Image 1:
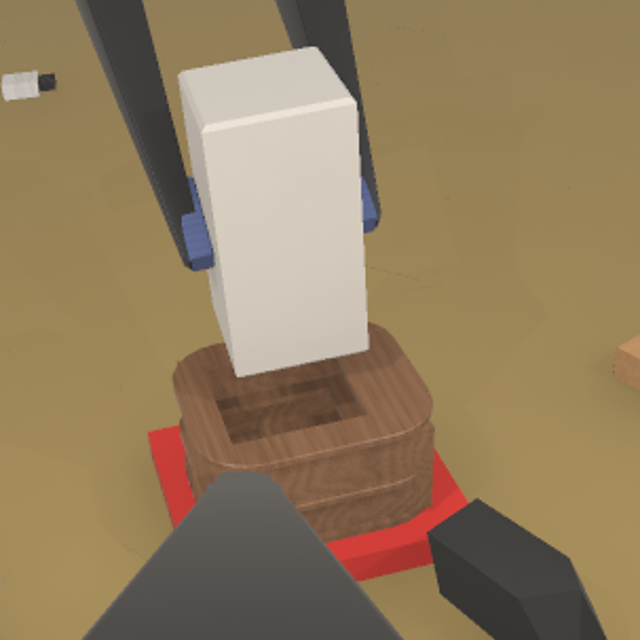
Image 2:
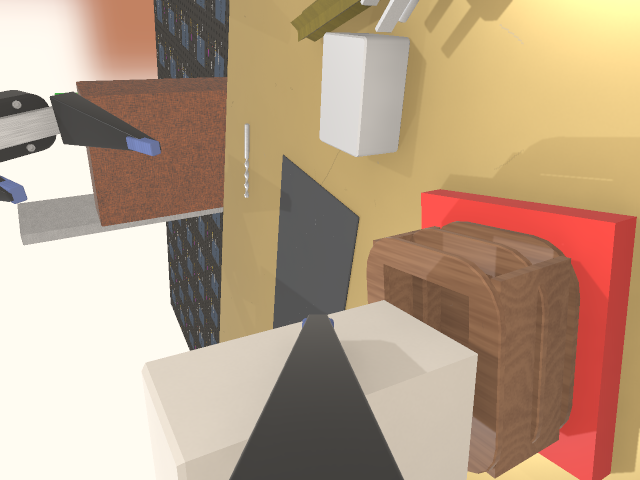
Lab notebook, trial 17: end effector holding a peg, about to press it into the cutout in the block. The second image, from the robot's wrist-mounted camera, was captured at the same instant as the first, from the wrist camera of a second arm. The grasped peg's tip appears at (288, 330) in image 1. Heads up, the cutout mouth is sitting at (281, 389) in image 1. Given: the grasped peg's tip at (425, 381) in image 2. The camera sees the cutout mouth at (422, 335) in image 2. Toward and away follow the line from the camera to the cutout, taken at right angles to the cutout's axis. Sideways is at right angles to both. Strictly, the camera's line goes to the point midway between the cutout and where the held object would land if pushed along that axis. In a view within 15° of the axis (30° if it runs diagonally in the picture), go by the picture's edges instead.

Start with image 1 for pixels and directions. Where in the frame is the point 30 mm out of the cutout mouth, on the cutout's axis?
(274, 292)
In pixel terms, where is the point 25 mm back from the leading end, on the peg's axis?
(279, 249)
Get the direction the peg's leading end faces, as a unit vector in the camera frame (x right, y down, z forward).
[0.11, 0.76, 0.64]
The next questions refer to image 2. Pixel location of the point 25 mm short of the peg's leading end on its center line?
(347, 411)
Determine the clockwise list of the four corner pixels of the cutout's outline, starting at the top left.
(383, 263), (469, 296), (467, 418), (387, 364)
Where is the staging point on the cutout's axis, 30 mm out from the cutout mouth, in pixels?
(336, 366)
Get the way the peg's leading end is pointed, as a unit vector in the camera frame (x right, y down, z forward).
[0.87, -0.15, 0.46]
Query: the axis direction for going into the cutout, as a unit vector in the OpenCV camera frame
[0.87, -0.19, 0.46]
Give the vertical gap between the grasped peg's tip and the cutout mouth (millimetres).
9.8
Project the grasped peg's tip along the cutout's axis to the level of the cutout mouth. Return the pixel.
(452, 370)
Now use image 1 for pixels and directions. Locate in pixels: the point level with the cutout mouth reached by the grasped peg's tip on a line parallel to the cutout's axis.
(290, 360)
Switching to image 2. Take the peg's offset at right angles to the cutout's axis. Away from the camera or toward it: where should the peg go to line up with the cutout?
Away from it
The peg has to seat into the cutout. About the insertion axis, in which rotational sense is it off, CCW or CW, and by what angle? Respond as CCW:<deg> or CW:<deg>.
CW:3.0
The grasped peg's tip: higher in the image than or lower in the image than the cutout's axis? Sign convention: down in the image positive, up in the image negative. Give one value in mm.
11.9
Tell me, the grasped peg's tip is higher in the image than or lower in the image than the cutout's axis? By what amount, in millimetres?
11.9 mm lower
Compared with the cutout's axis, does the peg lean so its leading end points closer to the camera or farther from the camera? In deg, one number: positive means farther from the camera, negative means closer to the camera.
0.9
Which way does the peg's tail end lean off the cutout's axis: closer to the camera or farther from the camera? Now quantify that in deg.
0.9° closer
